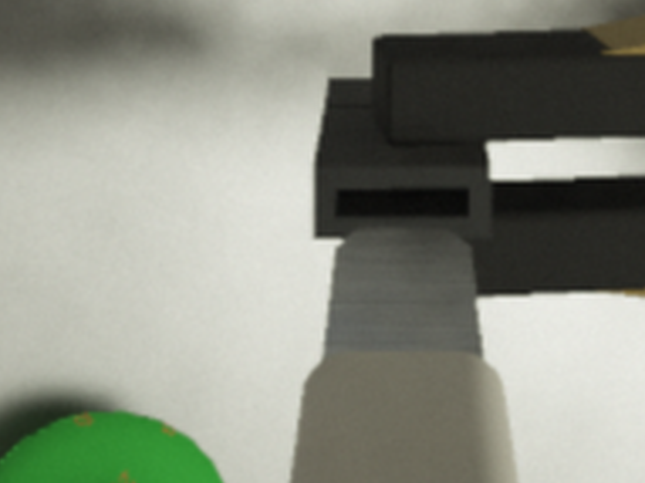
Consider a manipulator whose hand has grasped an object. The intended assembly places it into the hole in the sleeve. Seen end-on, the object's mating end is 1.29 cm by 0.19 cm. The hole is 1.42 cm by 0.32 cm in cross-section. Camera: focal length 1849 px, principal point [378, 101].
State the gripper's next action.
It's lined up and straight, so push it straight in.
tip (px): [402, 232]
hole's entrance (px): [402, 203]
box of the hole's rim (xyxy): [334, 187, 469, 218]
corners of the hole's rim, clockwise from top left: [334, 188], [469, 187], [469, 217], [334, 218]
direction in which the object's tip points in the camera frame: [0.01, -0.21, 0.98]
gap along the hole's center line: 11 mm
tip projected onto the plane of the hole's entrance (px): [402, 203]
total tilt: 0°
